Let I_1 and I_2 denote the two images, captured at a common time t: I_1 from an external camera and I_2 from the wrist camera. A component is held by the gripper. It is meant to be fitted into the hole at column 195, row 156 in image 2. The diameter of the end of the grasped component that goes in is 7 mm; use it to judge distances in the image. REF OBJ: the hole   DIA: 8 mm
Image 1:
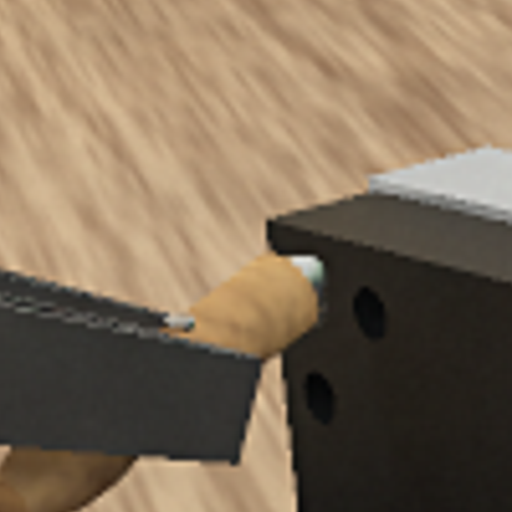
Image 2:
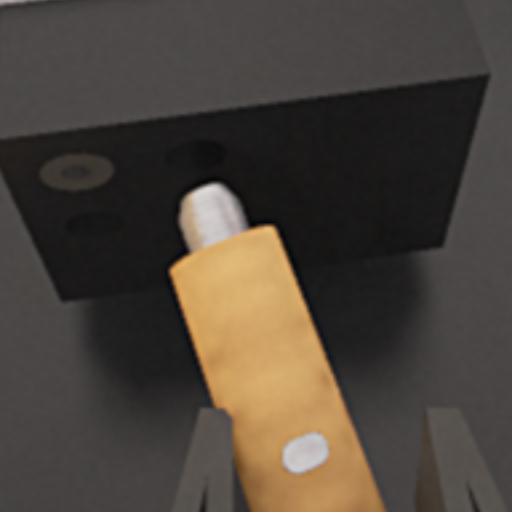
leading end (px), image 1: [311, 270]
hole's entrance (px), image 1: [370, 314]
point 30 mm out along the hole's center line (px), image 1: [199, 361]
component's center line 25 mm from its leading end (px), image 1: [203, 354]
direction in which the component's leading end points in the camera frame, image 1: [0.69, -0.37, 0.62]
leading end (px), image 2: [202, 193]
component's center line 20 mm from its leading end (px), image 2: [268, 374]
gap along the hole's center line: 9.6 mm
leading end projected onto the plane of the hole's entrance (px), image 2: [194, 120]
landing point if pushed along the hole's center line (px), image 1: [366, 256]

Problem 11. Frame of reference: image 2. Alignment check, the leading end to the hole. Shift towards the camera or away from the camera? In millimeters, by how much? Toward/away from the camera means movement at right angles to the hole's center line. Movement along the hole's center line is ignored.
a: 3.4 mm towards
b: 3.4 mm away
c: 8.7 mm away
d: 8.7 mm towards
c

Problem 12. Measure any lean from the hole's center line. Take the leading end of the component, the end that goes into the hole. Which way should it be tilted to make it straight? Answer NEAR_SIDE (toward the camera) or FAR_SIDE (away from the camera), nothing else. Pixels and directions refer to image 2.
FAR_SIDE

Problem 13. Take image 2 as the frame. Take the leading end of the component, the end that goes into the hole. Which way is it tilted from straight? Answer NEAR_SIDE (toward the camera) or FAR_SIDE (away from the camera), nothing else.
NEAR_SIDE

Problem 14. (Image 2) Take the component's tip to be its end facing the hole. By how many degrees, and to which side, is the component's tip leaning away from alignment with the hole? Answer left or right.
14 degrees, left

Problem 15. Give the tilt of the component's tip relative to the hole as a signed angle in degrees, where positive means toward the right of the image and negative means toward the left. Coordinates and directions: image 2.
-14°

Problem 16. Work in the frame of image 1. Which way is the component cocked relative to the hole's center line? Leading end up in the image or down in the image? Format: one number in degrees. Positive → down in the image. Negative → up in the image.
-17
